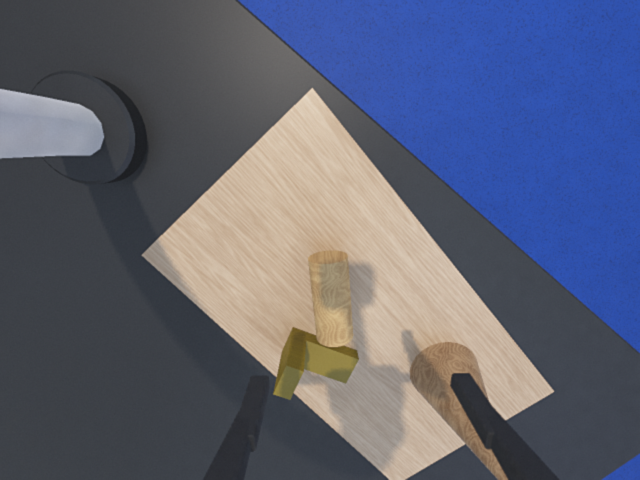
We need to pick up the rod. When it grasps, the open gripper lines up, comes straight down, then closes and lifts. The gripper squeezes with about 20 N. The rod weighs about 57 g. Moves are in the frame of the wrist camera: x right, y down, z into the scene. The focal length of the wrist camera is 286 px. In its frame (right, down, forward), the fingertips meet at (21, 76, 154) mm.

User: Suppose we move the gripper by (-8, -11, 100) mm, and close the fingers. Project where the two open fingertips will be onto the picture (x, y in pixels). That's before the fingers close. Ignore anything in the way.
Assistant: (280, 313) and (389, 312)

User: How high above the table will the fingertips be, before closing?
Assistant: 48 mm

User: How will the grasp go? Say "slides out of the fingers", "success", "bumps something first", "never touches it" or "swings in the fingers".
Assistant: never touches it

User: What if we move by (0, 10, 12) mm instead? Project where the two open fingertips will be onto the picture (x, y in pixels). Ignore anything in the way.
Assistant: (273, 389) and (441, 387)

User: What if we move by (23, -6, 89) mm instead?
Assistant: (314, 322) and (429, 321)

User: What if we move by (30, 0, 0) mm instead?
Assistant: (326, 381) and (507, 379)

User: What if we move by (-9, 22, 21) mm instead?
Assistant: (261, 401) and (420, 399)
